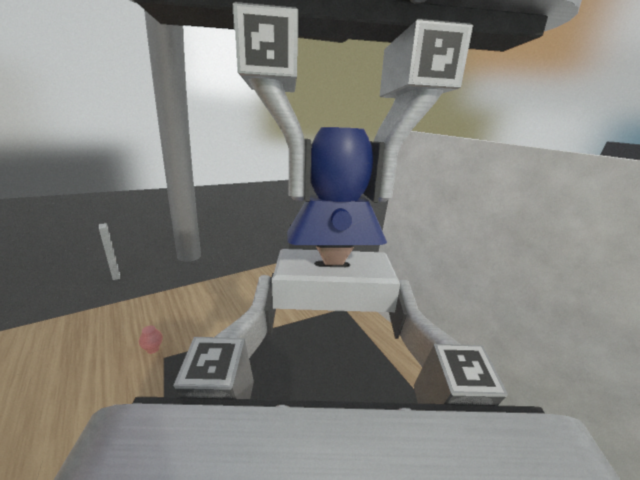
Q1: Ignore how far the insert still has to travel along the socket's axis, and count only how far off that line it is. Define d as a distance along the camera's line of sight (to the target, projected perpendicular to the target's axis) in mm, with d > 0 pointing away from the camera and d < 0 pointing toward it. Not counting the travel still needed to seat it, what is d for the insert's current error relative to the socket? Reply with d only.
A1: -7

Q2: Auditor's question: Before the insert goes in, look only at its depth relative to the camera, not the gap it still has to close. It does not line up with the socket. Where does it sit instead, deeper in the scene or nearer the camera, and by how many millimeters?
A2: Nearer the camera, 7 mm

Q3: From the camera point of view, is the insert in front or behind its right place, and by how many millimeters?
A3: In front, 7 mm

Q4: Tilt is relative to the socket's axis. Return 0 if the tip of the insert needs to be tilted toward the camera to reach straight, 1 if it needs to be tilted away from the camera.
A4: 1

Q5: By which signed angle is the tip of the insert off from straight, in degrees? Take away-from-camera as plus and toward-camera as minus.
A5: -5°

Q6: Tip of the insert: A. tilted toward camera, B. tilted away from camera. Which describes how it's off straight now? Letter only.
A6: A

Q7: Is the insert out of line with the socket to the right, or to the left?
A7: right

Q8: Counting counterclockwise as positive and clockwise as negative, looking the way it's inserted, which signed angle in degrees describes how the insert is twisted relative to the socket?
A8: 6°

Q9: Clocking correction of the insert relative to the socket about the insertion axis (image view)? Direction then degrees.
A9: CW 6 deg
